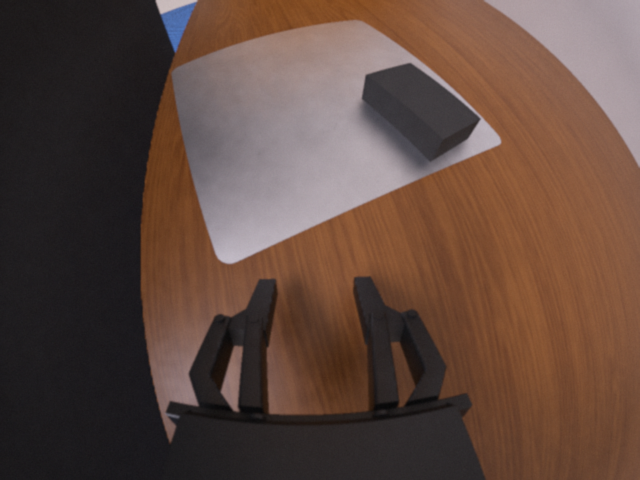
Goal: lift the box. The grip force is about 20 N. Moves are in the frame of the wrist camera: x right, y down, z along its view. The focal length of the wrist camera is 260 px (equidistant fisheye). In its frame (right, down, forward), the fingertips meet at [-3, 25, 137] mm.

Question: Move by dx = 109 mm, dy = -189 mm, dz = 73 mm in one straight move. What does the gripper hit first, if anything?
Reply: The box
